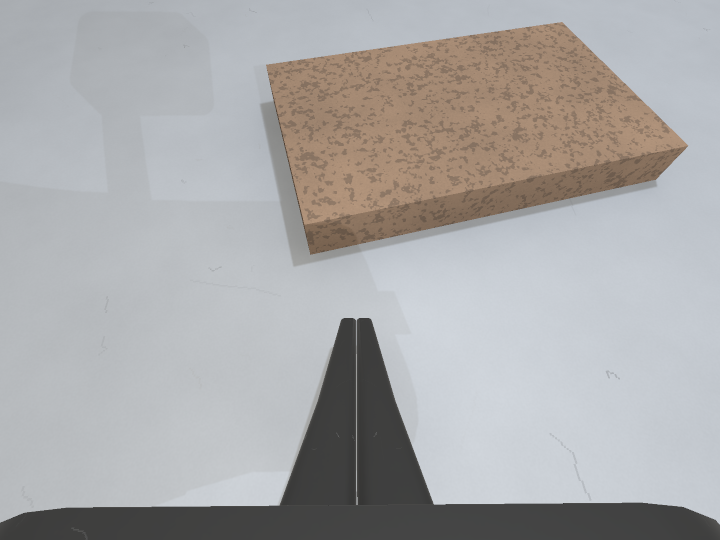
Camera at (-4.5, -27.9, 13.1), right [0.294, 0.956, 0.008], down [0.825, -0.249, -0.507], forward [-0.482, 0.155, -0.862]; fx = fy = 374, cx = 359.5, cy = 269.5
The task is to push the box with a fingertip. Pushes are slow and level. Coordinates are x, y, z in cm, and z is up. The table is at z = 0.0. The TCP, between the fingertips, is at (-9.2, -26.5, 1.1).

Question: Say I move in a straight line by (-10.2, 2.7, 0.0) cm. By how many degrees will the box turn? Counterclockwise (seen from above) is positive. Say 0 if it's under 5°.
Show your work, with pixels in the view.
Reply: The push goes from (356, 327) to (348, 122).
In the view, it goes mostly up.
The center of mass is at (455, 120).
The push's line passes left of the center of mass.
Pushing up, left of the center of mass, turns it clockwise.
Answer: -29

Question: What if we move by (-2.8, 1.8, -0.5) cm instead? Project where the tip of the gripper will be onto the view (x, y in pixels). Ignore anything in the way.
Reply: (379, 257)

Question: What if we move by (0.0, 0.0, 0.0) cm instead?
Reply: (356, 327)

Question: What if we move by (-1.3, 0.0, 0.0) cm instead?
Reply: (345, 294)

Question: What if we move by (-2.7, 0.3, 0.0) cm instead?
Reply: (342, 261)

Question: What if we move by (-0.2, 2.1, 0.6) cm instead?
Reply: (413, 297)
